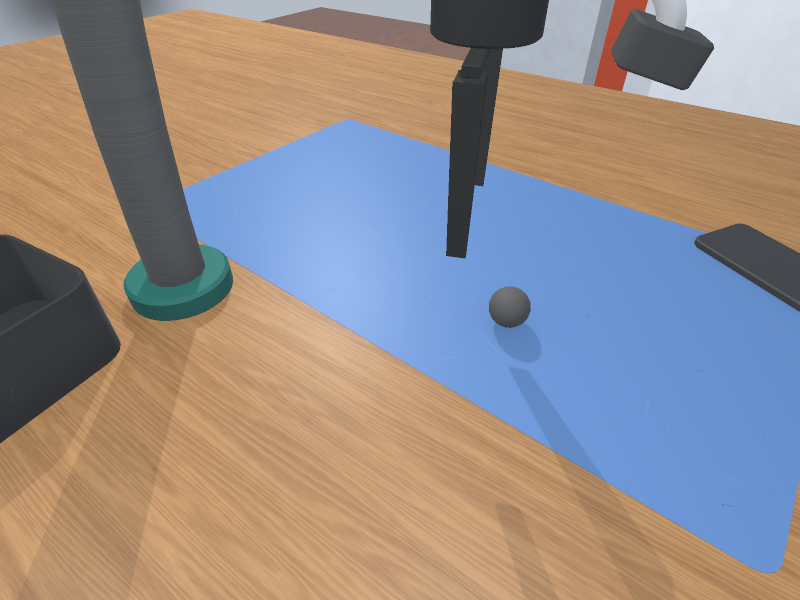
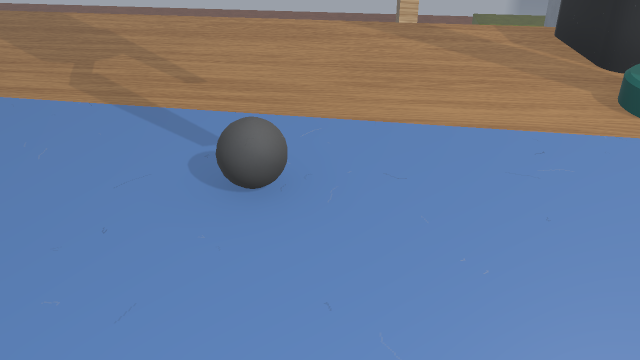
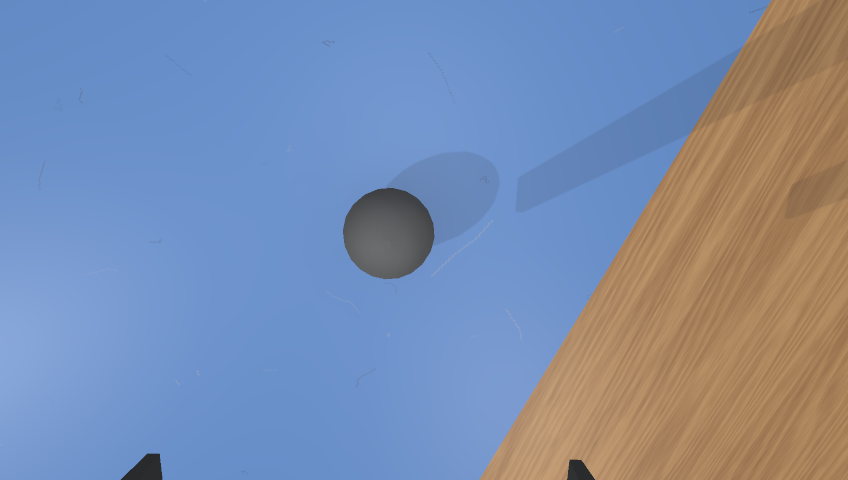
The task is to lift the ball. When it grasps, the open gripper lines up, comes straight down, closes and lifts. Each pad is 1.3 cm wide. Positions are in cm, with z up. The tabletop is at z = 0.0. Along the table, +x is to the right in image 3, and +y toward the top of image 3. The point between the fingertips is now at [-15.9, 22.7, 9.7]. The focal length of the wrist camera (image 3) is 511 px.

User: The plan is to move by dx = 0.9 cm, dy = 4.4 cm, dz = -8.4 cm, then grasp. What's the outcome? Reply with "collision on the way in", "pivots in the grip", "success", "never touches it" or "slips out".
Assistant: success
